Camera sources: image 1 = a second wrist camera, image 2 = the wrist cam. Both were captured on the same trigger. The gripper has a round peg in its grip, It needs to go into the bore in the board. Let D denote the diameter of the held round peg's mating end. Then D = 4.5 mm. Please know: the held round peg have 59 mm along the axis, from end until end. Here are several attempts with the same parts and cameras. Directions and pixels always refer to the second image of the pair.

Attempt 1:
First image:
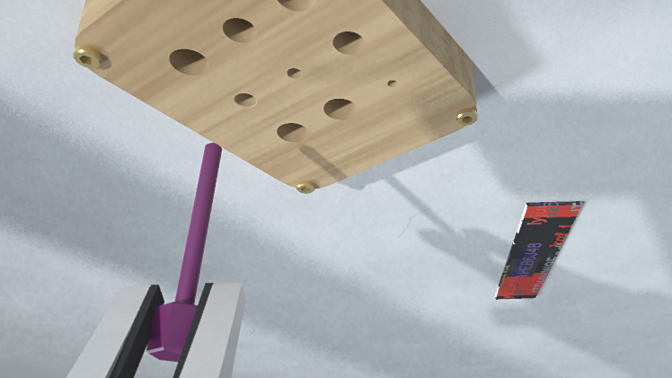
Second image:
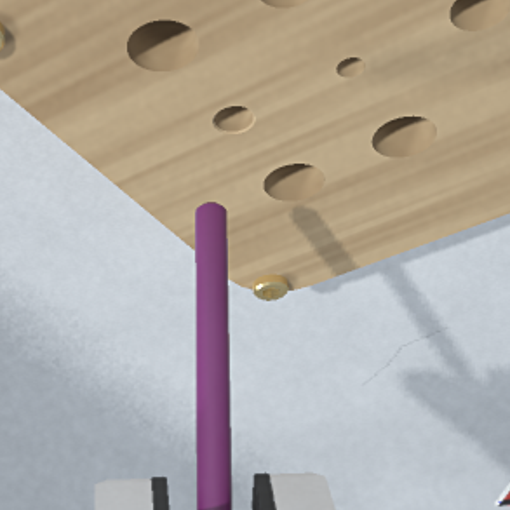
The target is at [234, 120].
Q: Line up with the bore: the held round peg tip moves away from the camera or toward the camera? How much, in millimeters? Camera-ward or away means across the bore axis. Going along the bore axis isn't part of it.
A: Away, 7.1 mm
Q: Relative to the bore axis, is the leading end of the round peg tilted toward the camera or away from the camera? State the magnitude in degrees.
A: 0 degrees
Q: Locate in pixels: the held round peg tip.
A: [211, 207]
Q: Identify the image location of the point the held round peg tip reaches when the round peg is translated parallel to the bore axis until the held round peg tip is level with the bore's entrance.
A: [201, 92]
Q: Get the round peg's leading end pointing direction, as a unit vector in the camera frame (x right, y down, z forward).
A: [0.00, -0.90, 0.43]

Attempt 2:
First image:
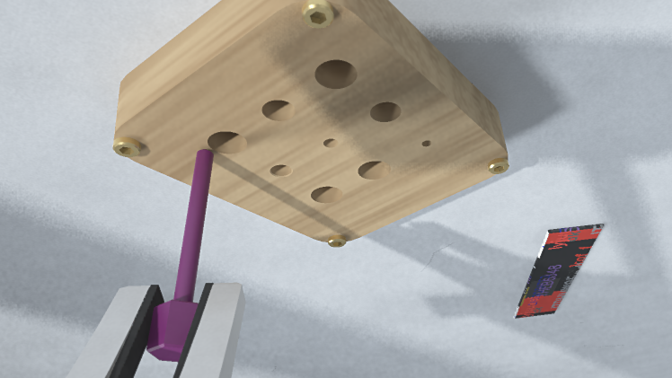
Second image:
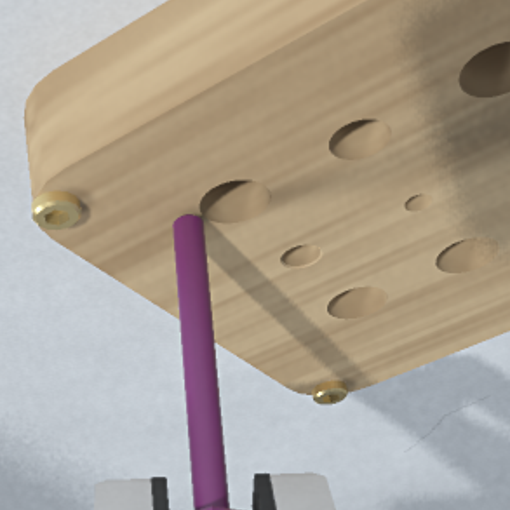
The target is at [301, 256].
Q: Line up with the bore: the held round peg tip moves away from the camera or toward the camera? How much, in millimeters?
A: Away, 16.3 mm
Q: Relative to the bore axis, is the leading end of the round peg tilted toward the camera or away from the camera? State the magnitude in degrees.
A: Away, 4 degrees
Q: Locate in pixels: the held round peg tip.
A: [187, 220]
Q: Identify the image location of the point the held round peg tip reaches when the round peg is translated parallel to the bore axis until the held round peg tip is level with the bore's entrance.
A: [187, 218]
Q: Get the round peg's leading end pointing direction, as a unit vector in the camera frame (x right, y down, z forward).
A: [-0.06, -0.87, 0.49]

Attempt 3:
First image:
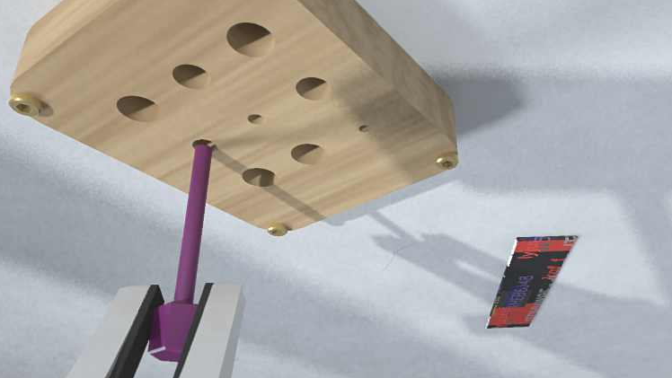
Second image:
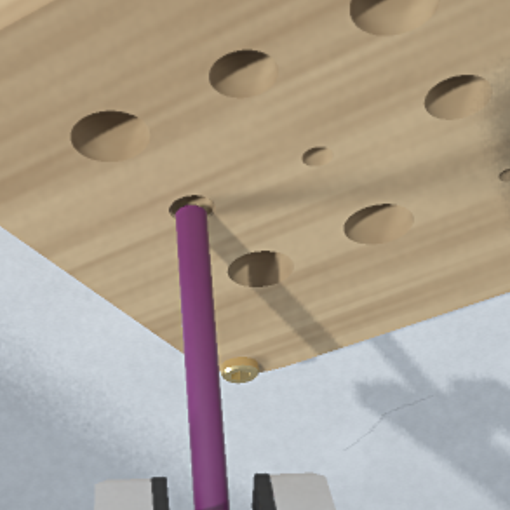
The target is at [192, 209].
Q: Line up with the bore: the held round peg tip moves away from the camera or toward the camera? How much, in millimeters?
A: 0.0 mm
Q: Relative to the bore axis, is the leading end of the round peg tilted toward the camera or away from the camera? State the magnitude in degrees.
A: 0 degrees
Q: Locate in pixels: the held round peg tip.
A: [190, 210]
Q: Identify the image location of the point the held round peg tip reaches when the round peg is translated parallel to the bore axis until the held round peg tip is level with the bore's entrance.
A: [190, 209]
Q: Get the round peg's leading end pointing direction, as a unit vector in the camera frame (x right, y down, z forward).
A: [-0.06, -0.90, 0.44]

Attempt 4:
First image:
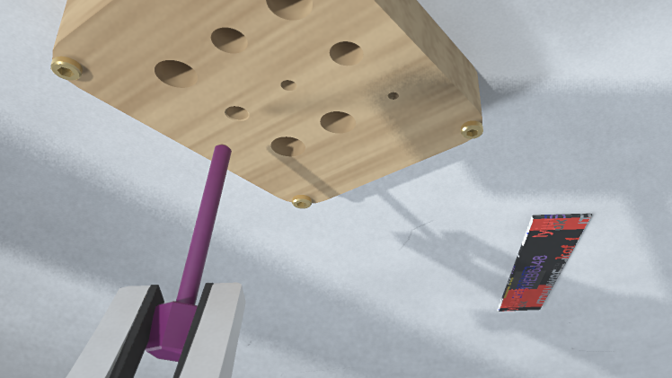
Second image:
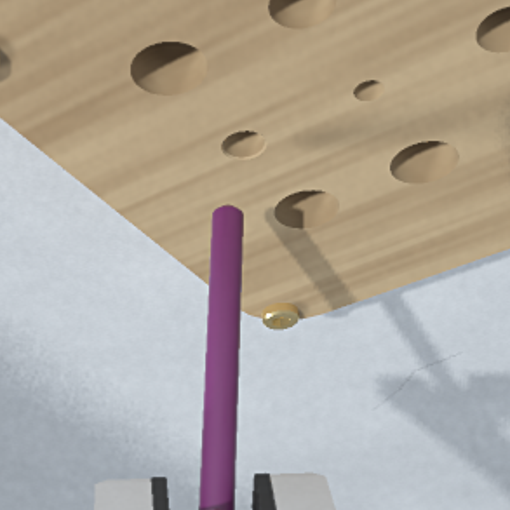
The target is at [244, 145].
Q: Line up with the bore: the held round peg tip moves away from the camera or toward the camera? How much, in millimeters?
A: Toward, 0.7 mm
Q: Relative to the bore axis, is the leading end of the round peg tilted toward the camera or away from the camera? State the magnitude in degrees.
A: Away, 1 degree
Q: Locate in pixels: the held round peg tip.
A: [228, 210]
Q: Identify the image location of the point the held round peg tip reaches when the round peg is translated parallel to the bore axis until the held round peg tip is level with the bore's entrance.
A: [222, 151]
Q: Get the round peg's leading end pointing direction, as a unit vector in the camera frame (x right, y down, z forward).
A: [0.05, -0.89, 0.45]
